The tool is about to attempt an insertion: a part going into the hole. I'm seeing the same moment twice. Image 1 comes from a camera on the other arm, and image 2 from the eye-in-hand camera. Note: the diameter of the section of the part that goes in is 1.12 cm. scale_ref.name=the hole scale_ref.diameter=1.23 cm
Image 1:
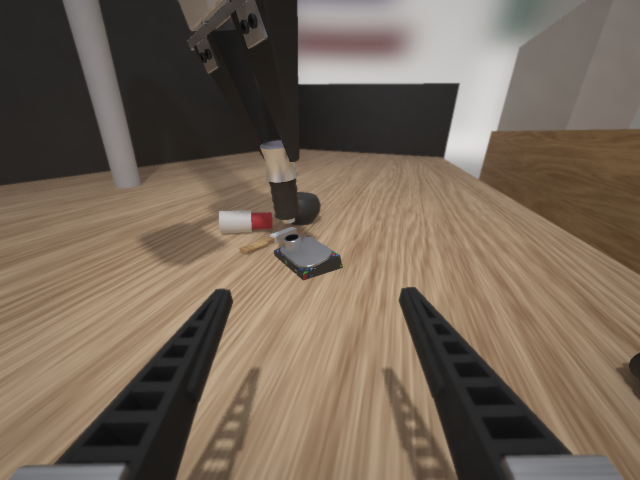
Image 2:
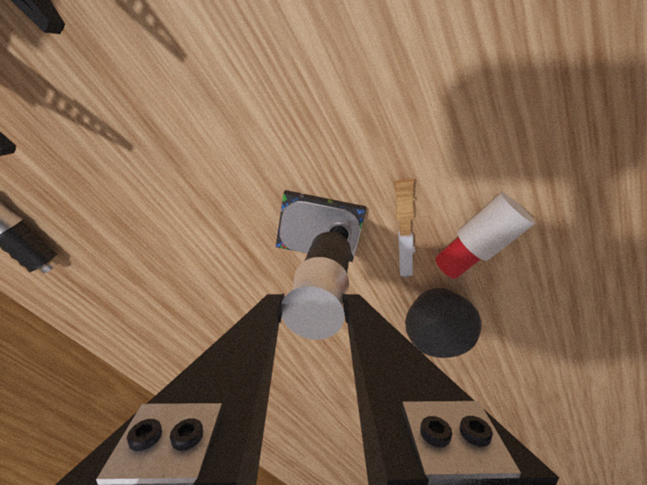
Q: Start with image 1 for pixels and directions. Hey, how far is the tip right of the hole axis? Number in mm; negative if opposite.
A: 0.4
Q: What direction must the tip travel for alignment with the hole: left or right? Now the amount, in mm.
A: 0.4 mm left
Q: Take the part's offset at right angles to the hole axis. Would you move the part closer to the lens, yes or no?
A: No
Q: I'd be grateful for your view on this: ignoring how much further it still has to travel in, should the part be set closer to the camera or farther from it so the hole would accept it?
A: farther
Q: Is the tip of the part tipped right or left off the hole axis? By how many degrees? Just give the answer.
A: 3° left
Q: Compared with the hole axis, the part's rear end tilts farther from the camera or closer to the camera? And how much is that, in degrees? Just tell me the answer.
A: 5° closer
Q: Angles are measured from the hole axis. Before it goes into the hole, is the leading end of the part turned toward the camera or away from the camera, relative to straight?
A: away
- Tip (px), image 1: x=288, y=220
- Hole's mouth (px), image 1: x=291, y=237
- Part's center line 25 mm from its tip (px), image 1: x=284, y=193
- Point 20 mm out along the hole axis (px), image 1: x=287, y=217
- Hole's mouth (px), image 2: x=338, y=234
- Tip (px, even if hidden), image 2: x=332, y=244
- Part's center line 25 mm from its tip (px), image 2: x=325, y=266
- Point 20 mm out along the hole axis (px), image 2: x=338, y=249
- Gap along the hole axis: 18.7 mm
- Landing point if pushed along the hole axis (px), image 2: x=333, y=231
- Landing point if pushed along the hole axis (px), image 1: x=292, y=239
